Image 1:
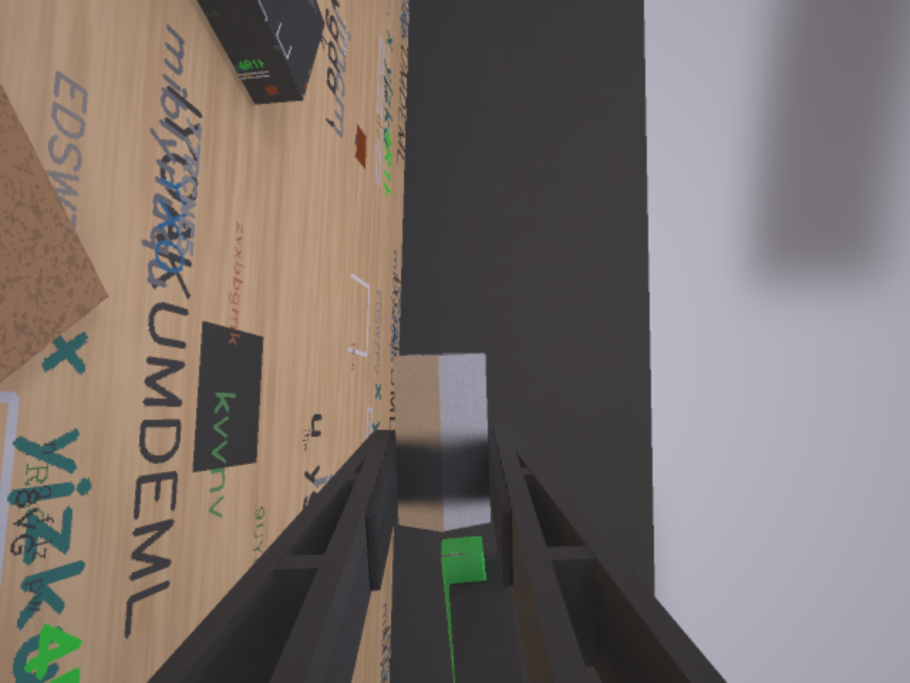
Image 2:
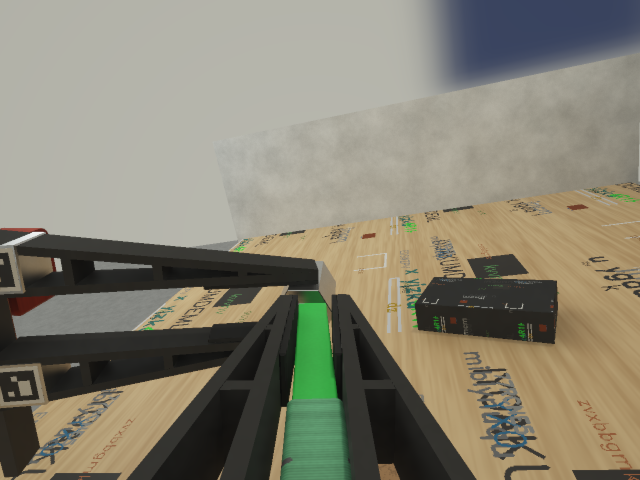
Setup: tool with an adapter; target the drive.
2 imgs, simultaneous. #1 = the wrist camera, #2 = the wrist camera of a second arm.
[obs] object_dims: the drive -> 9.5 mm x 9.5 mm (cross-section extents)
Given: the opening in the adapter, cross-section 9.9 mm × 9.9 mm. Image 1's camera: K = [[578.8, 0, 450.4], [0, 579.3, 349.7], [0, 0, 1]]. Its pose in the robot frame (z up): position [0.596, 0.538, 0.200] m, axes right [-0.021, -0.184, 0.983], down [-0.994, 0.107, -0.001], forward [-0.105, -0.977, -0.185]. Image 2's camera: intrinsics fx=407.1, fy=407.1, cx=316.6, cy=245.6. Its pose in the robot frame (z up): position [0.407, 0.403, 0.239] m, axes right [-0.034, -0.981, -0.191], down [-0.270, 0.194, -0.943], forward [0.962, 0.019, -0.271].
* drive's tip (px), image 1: (461, 546)
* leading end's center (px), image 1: (445, 516)
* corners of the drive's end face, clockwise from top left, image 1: (442, 539), (481, 535), (483, 553), (441, 557)
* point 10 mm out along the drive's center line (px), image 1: (457, 504)
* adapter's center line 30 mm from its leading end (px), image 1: (440, 382)
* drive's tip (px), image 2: (312, 316)
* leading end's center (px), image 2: (303, 315)
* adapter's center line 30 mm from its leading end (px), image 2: (309, 286)
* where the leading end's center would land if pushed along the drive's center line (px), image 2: (303, 324)
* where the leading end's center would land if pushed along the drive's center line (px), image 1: (448, 553)
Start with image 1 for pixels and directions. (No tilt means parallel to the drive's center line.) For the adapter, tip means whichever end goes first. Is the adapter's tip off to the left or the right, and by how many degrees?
The left, 4°
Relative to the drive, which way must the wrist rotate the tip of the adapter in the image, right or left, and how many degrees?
Right, 4 degrees
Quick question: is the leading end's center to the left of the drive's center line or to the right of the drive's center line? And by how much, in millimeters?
left, 3.1 mm
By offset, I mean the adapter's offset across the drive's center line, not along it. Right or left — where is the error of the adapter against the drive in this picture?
Left
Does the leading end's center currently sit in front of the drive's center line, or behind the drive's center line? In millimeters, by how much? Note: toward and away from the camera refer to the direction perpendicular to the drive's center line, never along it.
in front, 3.2 mm
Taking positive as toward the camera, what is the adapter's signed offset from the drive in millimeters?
+3.2 mm
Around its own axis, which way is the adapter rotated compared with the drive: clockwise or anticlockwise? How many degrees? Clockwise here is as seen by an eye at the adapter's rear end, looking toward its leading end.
0°
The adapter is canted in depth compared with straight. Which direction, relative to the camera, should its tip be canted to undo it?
Away from the camera
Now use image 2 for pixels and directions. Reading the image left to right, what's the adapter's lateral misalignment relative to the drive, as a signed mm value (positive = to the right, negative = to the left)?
-3.3 mm
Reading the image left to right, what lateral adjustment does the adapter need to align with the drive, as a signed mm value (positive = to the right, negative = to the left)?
+3.3 mm
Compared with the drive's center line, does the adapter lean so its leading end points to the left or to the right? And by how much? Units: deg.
left, 5°
